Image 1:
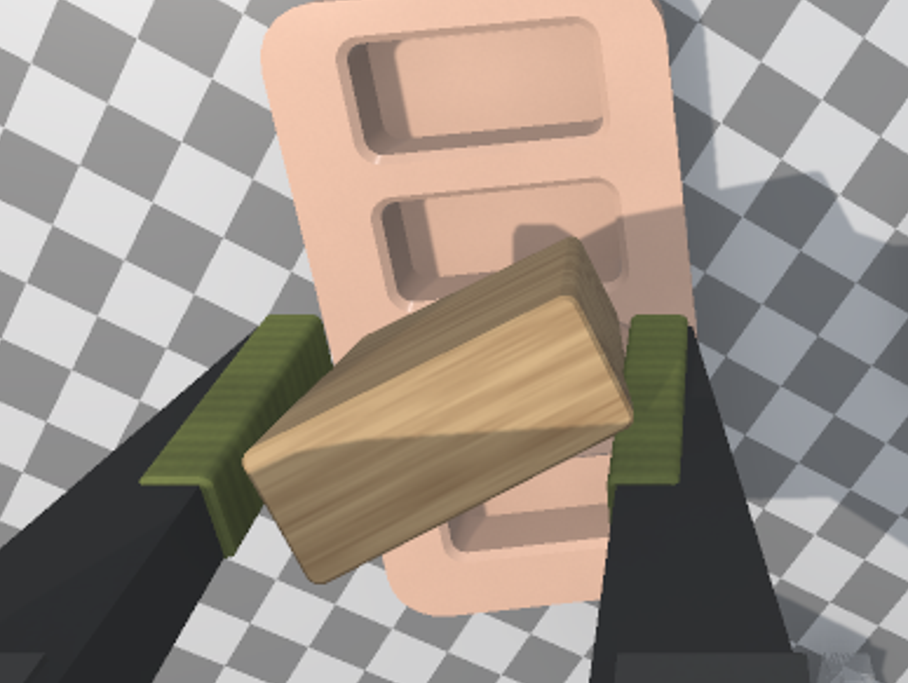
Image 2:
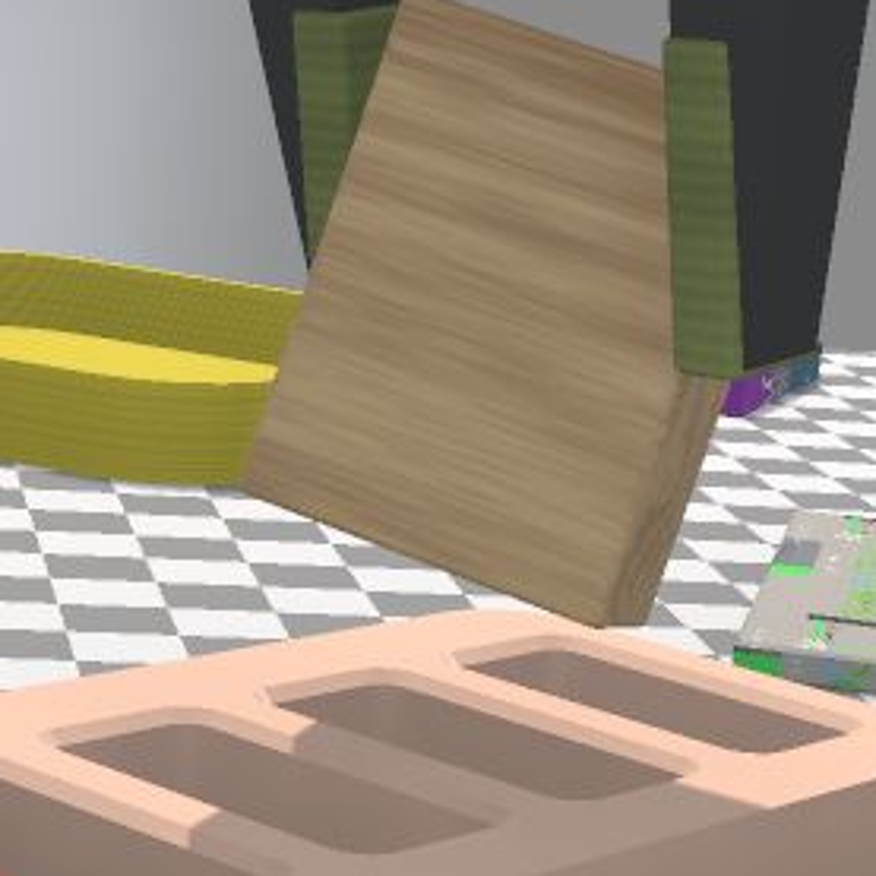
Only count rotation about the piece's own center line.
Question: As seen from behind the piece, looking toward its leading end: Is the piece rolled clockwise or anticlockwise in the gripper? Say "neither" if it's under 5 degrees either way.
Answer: anticlockwise
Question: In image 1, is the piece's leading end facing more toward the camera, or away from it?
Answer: away
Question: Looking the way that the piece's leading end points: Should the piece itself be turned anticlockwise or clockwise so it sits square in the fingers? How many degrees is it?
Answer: clockwise, 25 degrees
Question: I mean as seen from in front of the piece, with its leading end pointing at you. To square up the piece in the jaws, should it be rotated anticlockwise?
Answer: yes
